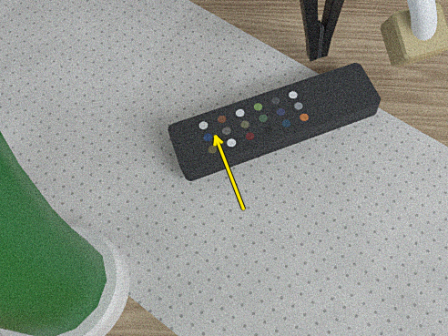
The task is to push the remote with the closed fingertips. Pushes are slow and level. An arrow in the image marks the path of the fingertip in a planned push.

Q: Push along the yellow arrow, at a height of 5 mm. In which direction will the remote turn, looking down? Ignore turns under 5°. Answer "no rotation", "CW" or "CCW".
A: CW
